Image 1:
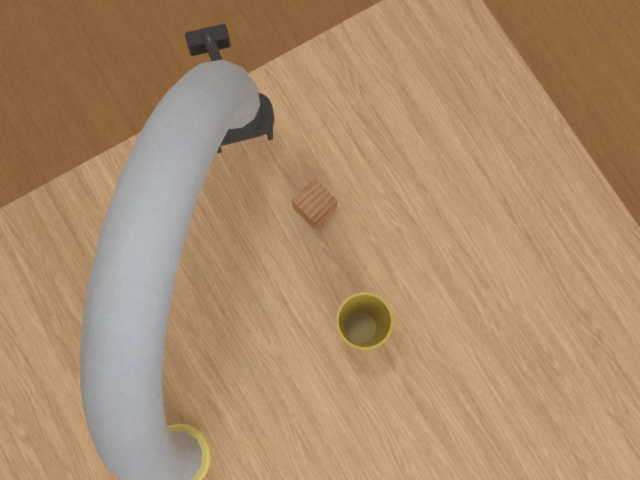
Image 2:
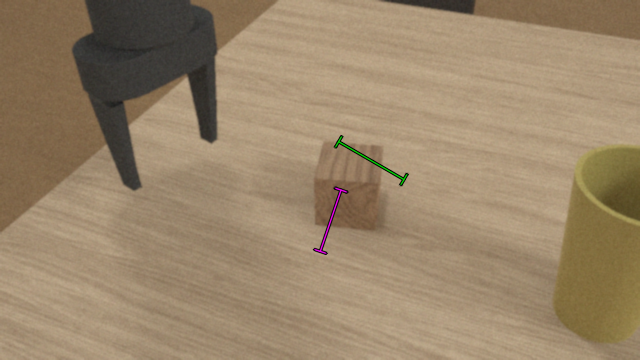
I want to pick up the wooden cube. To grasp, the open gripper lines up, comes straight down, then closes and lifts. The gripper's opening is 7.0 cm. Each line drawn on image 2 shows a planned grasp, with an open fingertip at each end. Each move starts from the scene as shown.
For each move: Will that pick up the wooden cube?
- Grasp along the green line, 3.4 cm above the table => No
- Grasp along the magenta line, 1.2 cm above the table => No
